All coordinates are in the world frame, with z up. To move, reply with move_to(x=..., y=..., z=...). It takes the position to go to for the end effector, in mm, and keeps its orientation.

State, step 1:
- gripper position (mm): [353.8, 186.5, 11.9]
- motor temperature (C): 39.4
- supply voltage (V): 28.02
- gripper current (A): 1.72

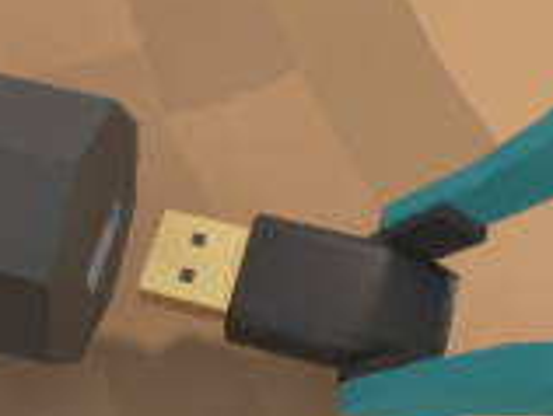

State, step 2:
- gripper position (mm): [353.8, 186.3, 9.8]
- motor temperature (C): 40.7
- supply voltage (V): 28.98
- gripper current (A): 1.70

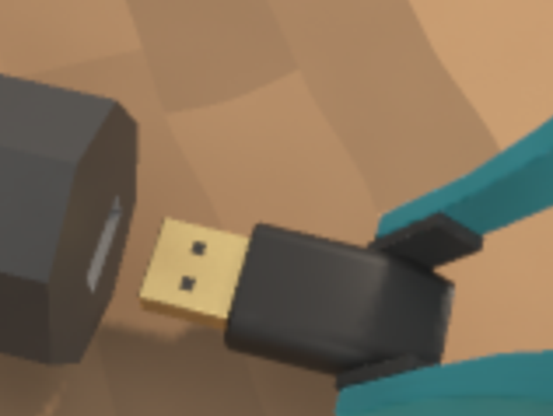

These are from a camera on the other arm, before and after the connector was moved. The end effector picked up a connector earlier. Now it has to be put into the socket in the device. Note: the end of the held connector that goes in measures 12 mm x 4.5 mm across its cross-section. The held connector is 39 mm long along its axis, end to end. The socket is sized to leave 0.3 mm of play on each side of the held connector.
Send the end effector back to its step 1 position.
move_to(x=353.8, y=186.5, z=11.9)
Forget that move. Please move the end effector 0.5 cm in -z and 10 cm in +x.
move_to(x=453.8, y=186.3, z=4.8)
